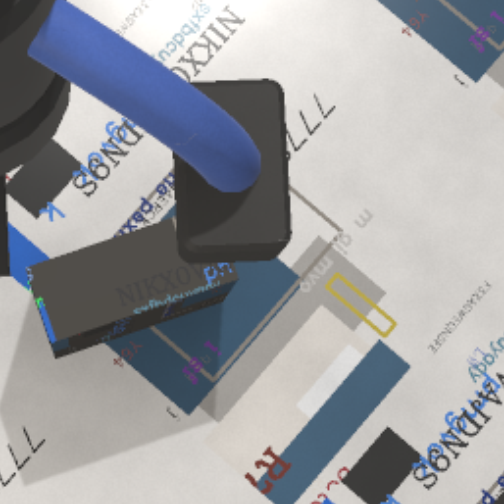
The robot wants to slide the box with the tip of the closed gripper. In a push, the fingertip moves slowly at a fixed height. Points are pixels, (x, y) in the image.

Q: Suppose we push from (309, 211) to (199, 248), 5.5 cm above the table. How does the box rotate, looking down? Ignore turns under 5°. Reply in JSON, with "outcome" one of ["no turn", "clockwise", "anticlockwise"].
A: {"outcome": "no turn"}
